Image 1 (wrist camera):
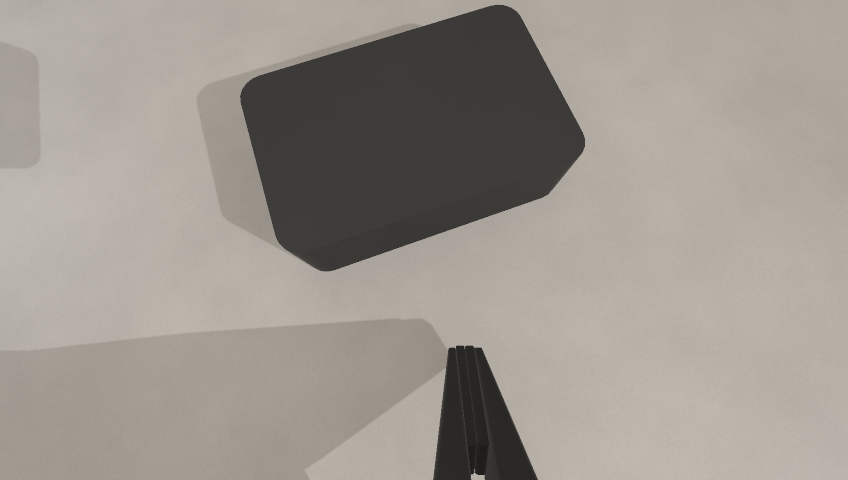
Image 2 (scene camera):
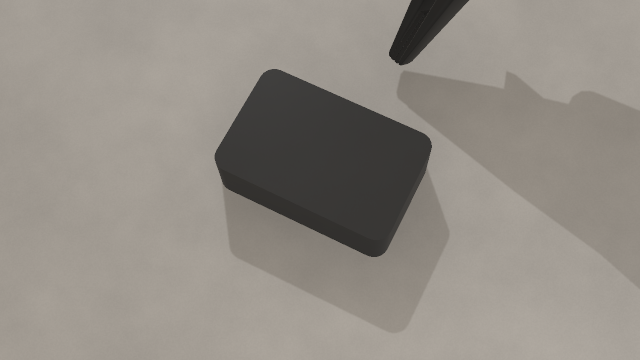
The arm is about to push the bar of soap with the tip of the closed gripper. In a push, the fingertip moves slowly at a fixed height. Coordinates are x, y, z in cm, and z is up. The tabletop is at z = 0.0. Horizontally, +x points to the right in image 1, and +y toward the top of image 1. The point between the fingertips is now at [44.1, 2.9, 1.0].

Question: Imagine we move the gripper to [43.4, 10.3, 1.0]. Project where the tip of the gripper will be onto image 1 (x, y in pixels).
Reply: [438, 131]

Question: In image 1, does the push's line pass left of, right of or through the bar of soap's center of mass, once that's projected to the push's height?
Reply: Right of it

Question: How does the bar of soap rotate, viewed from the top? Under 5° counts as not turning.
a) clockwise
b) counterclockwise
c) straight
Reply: b
